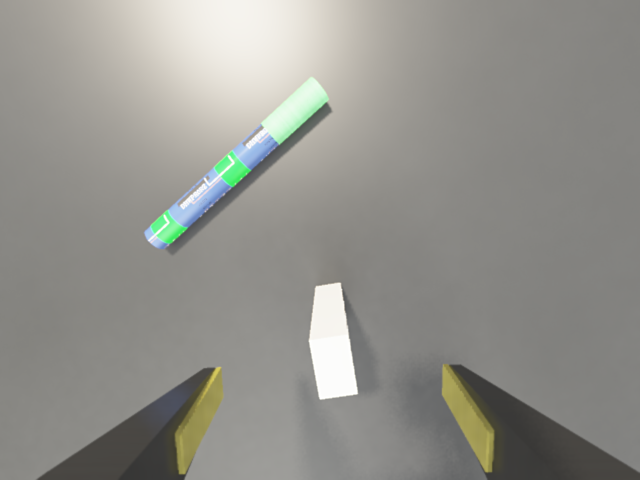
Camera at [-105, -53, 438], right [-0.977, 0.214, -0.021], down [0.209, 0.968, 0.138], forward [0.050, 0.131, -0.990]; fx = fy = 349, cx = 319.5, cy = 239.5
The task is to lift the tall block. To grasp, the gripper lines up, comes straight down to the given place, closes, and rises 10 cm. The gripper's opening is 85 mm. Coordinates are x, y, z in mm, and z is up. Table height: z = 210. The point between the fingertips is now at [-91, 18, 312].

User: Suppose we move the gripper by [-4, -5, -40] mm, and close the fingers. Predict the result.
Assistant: It's held firmly, and lifts cleanly.
